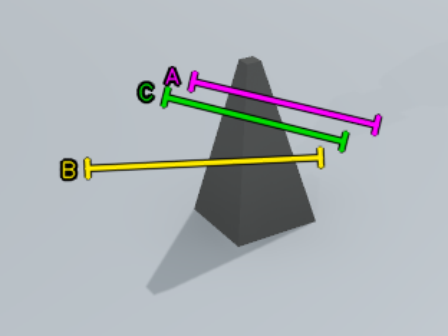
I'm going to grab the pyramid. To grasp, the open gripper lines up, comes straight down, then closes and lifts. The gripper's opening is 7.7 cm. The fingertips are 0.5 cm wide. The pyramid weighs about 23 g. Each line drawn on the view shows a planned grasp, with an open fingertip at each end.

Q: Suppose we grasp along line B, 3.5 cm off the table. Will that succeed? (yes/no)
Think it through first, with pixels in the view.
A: Open fingertips: (87, 168) and (320, 157)
Way in: clear.
Between the pads: nothing. They close 1.1 cm to the side of it.
Answer: no
